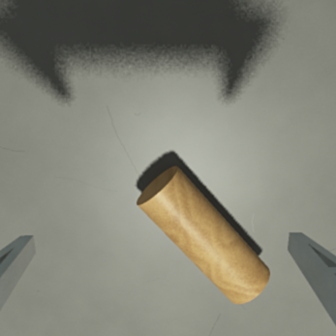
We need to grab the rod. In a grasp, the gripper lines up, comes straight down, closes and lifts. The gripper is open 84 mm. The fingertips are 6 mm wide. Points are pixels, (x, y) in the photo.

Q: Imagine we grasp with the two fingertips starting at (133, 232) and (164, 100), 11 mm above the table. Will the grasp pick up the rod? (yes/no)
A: no
